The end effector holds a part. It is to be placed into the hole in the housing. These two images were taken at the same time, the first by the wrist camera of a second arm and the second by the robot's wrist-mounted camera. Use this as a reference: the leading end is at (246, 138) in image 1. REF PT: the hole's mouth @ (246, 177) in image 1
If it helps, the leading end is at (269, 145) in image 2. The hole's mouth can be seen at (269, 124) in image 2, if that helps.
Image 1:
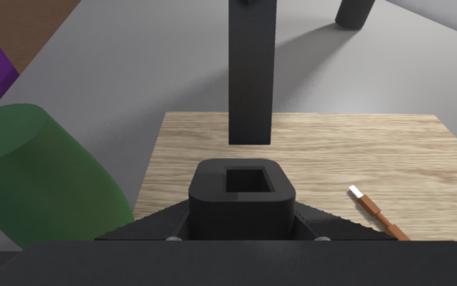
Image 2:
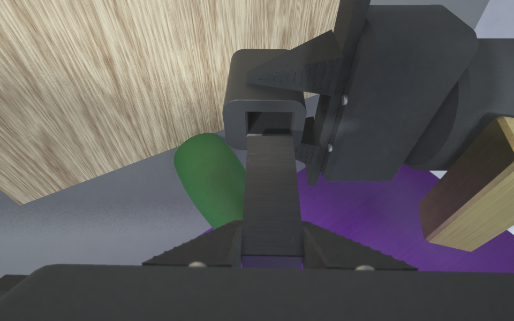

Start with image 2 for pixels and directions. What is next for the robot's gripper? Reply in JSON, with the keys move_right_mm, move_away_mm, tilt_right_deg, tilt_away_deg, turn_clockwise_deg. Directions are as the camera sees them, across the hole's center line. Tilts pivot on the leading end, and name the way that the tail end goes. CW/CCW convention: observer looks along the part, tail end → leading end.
{"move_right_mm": 0.0, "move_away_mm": 0.0, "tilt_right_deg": 0, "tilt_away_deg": 0, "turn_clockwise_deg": 0}
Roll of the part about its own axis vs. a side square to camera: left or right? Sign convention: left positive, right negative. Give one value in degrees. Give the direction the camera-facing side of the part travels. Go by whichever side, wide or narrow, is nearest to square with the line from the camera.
-3
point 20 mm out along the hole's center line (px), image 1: (247, 124)
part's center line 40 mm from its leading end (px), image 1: (249, 16)
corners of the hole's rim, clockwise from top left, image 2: (247, 113), (292, 113), (290, 135), (248, 135)
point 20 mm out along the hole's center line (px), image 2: (270, 152)
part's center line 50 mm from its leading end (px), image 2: (271, 243)
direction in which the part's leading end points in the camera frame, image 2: [0.02, -0.76, 0.65]
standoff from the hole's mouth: 15 mm
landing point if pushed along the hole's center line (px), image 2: (269, 124)
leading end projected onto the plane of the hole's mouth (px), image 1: (246, 177)
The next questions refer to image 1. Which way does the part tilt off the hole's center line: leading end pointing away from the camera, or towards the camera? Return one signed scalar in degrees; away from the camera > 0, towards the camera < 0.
0
